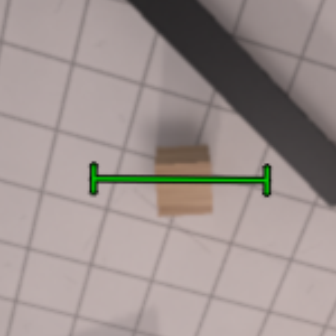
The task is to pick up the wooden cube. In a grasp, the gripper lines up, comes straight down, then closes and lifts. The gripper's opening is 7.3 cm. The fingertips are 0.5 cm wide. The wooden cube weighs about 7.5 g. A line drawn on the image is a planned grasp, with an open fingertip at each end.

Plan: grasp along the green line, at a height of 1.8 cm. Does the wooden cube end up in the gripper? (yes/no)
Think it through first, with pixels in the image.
Open fingertips: (93, 178) and (266, 180)
Way in: clear.
The fingers overlap it by 0.5 cm from their tips.
Width at the pads: 2.3 cm
Once gripped, the pads press on it head-on.
Weight: about 7.5 g
Center of mass: (183, 179), 0.3 cm horizontally from the middle of where it's gripped
The pads can hold that.
Answer: yes
